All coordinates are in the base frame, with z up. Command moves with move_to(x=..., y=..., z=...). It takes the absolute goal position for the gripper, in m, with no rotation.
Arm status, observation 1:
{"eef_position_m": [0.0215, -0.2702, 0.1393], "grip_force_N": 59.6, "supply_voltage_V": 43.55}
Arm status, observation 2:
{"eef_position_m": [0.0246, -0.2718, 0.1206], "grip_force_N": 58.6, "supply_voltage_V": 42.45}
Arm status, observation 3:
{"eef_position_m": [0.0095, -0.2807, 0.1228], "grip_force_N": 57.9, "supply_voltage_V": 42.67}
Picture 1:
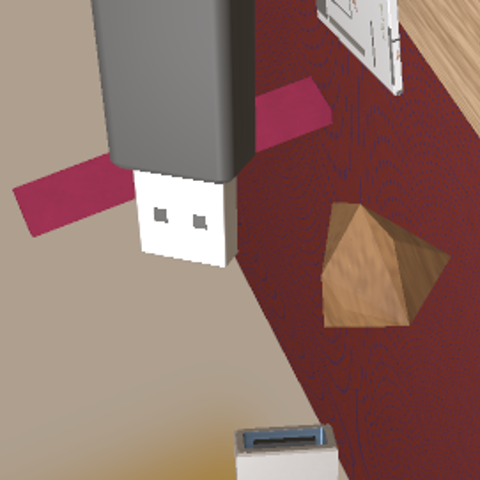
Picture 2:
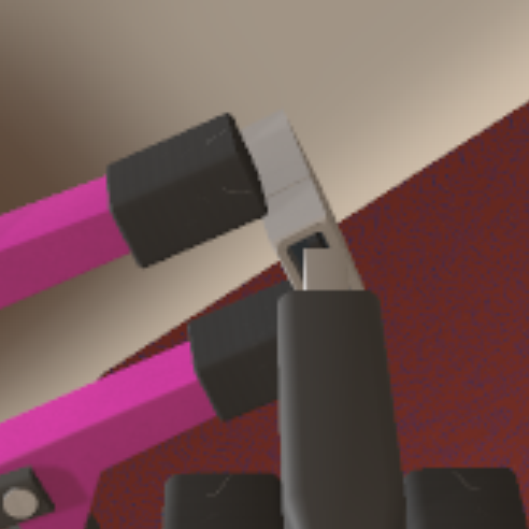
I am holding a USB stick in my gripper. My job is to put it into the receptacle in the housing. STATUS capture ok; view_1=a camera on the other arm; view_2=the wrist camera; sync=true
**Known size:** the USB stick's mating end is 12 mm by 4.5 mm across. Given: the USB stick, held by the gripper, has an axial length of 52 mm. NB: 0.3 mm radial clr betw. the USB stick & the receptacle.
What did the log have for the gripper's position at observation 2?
[0.0246, -0.2718, 0.1206]
